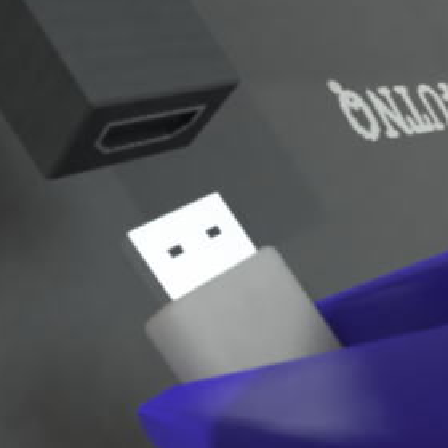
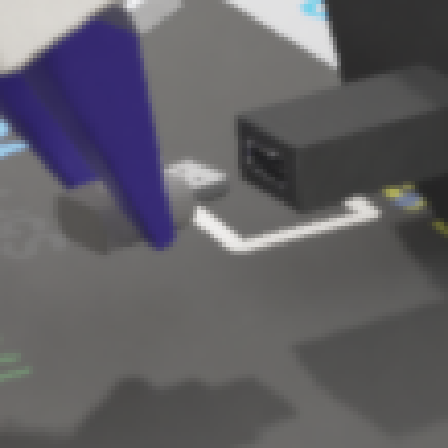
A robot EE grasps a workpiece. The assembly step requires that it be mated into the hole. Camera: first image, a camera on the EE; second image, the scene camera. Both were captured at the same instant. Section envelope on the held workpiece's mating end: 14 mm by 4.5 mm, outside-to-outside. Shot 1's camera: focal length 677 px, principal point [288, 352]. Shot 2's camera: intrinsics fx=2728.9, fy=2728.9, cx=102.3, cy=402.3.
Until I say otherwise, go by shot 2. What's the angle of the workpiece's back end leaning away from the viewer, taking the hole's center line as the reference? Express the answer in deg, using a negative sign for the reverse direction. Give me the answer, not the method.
-2

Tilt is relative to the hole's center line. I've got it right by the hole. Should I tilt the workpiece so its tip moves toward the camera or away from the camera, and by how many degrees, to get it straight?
Tip toward the camera, 2°

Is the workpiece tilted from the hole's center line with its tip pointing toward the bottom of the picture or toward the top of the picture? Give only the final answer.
Up

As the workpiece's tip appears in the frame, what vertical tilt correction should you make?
Tip tilted down

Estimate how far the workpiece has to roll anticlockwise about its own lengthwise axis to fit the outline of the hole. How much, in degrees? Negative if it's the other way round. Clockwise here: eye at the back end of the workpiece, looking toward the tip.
-5

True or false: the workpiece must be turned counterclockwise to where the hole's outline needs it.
False

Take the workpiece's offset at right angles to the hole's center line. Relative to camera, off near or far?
Far

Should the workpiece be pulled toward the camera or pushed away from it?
pulled

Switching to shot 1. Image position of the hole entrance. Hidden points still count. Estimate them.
[148, 130]

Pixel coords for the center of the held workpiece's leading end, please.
[165, 219]

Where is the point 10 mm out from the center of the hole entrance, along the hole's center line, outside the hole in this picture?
[194, 200]

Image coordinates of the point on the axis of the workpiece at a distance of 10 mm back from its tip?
[214, 290]

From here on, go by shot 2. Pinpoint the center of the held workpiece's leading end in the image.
[210, 179]

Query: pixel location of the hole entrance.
[267, 164]

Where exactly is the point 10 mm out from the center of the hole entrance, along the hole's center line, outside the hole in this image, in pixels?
[222, 176]

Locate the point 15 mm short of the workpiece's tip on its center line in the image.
[144, 202]

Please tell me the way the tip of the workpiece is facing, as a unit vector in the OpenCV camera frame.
[0.85, -0.32, 0.42]

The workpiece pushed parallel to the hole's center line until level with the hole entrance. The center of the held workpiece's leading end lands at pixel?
[257, 166]

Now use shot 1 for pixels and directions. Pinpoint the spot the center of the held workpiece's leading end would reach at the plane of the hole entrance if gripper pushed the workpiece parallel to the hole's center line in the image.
[116, 144]
